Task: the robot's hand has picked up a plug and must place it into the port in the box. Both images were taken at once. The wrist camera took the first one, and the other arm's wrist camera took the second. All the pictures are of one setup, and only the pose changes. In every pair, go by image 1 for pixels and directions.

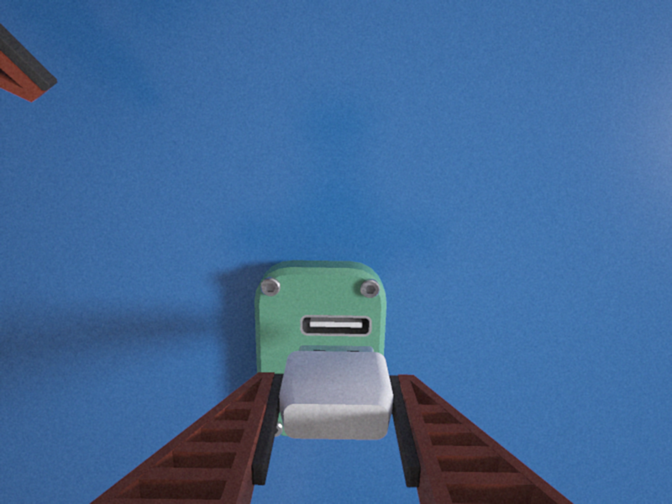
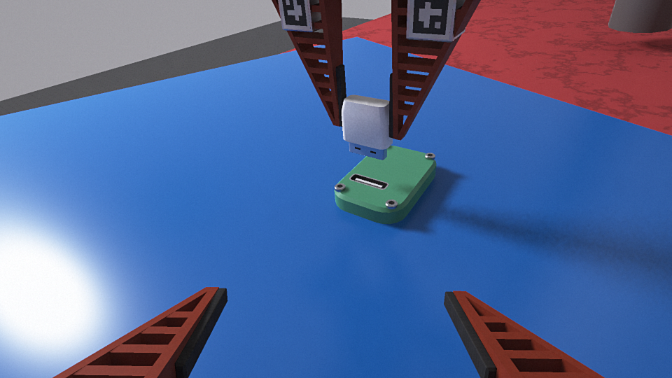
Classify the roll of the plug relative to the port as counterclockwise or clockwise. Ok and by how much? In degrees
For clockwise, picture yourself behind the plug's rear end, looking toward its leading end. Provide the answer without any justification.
0°

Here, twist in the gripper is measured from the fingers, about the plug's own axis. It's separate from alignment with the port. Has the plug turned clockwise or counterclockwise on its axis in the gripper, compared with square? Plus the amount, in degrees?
0°

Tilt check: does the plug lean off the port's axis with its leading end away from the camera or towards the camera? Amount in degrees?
0°

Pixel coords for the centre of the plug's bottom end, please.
[336, 353]

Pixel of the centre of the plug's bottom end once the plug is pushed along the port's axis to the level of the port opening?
[336, 325]

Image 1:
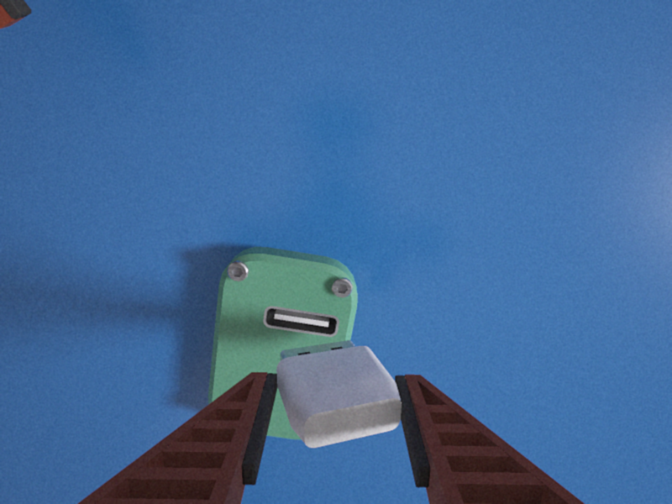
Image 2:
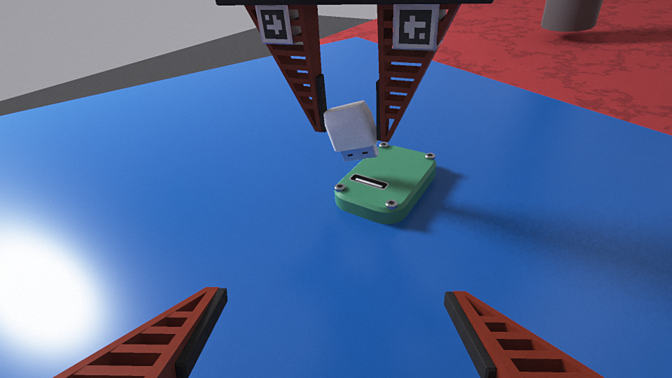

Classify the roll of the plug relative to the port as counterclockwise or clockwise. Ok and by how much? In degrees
counterclockwise, 8°

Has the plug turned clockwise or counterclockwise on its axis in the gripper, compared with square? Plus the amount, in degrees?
0°

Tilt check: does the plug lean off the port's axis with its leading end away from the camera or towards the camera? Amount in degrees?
0°

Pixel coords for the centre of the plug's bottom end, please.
[316, 352]

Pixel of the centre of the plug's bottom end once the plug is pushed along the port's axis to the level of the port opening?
[318, 332]
